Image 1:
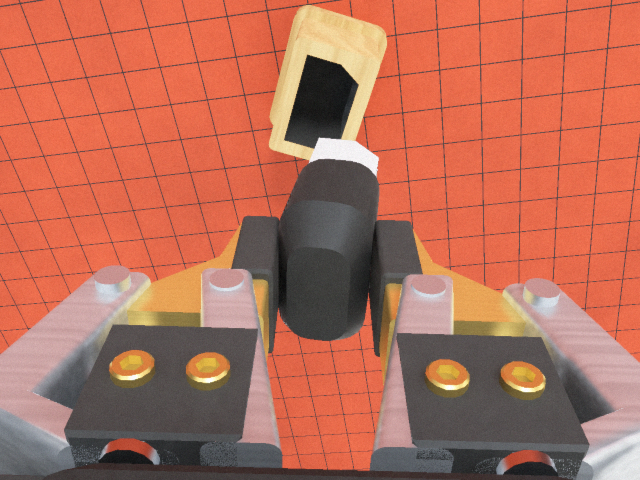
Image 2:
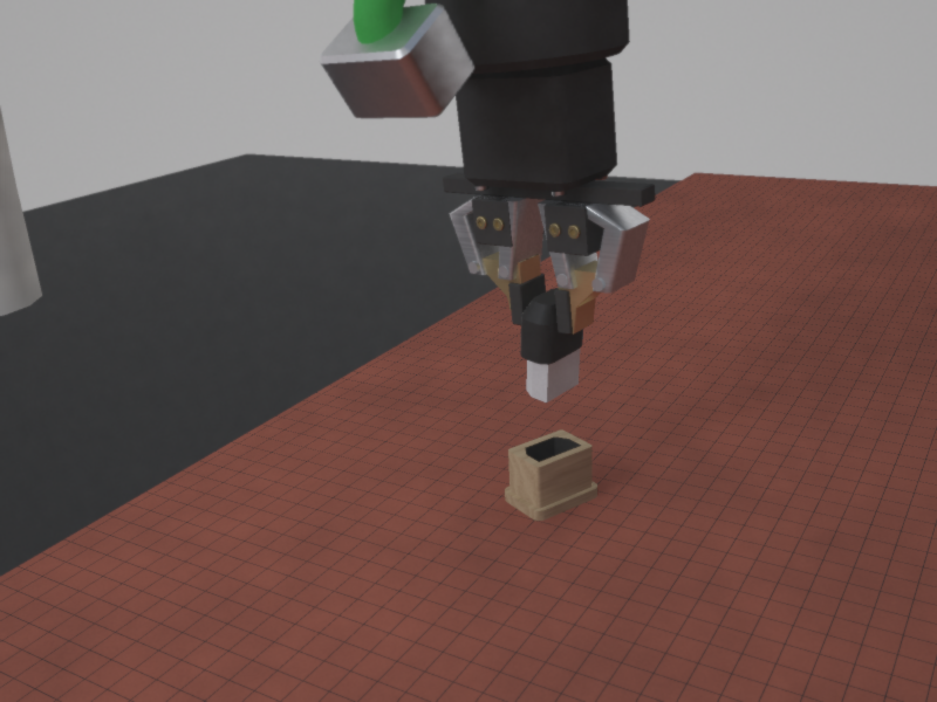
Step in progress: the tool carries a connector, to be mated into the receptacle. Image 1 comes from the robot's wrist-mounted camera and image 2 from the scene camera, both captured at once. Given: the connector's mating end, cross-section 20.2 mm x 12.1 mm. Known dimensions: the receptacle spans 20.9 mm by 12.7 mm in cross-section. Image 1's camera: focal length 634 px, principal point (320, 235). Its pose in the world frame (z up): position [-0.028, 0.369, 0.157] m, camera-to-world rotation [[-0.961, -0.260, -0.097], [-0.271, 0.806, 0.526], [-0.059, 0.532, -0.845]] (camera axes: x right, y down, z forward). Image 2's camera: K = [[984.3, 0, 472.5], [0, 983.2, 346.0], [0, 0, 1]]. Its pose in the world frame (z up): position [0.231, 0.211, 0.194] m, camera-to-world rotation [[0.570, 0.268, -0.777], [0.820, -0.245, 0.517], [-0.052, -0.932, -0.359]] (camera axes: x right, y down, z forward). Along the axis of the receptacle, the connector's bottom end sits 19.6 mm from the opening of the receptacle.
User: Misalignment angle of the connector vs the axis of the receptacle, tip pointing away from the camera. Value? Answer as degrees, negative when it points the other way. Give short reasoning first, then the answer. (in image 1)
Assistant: If it were straight, the connector would be seen about 28° from end-on
It's seen about 27° from end-on
Its tail end leans 28 - 27 = 1° towards the camera, so its tip points away from the camera
So: +1

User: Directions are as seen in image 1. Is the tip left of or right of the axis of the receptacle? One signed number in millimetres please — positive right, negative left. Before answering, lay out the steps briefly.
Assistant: Tip at (346, 185), receptacle at (322, 106)
Gap along the axis ≈ 19.6 mm
Pushed straight in, it lands at (348, 146)
Its miss has a component of 30.3 px right
Scale that way ≈ 4.38 px/mm
Offset = 30.3 / 4.38 = 6.9 mm
So: +6.9

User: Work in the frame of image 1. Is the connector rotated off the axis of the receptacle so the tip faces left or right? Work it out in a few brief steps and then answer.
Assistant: Tip at (346, 185)
30 mm back along its center line: (325, 265)
If it were straight, that would be at (342, 270)
The difference has a component of 17.0 px left
At about 6.04 px/mm, that's 17.0 / 6.04 = 2.8 mm
Its tail end leans asin(2.8 / 30) = 5° that way, so its tip points right
So: right

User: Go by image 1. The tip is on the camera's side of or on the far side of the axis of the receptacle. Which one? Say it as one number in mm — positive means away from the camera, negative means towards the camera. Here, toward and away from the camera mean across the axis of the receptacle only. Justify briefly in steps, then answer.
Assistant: Image 1: tip at (346, 185), receptacle at (322, 106)
Image 2: tip at (550, 388), receptacle at (550, 447)
Let g be the gap along the axis, d the offset away from image 1's camera, and s the offset to the right in image 1
s ≈ 6.9 mm
In image 1 it looks 14.9 mm out along the axis: 0.36 g + 0.93 d - 0.06 s = 14.9
In image 2 it looks 22.6 mm out along the axis: 0.89 g + 0.35 d + 0.3 s = 22.6
Solving: g = 19.6 mm, d = 8.9 mm
So: +8.9

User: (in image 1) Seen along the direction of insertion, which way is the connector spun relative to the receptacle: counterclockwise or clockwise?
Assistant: It's spun counterclockwise.

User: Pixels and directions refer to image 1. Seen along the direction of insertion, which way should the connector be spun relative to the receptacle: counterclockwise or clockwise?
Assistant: It should be spun clockwise.
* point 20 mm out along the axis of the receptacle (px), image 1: (316, 143)
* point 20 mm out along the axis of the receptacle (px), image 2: (548, 400)
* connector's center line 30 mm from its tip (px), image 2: (553, 317)
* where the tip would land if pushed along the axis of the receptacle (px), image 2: (551, 434)

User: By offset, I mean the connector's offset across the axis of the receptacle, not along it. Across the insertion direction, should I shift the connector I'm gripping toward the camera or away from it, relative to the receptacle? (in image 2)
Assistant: I should shift it toward the camera.

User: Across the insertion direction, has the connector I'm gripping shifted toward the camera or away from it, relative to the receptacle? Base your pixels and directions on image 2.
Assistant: It has shifted away from the camera.

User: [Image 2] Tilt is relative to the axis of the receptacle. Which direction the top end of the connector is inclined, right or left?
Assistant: It is inclined to the right.

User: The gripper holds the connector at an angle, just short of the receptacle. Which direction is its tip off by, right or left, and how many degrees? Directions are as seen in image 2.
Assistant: Left, 3 degrees

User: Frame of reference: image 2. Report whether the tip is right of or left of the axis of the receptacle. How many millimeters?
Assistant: right, 0.6 mm

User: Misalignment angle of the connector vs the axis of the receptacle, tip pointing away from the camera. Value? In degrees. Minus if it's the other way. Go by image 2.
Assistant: +4

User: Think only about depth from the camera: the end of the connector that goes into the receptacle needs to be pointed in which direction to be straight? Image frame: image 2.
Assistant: Toward the camera
